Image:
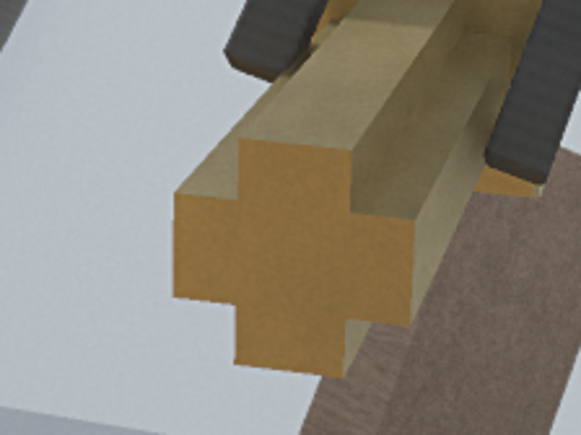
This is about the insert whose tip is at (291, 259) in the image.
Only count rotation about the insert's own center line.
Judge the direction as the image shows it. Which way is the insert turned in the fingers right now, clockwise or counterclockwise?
Counterclockwise

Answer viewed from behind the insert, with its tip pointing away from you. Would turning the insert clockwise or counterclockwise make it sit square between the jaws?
Counterclockwise

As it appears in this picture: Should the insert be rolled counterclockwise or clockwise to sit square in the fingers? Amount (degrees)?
16 degrees clockwise
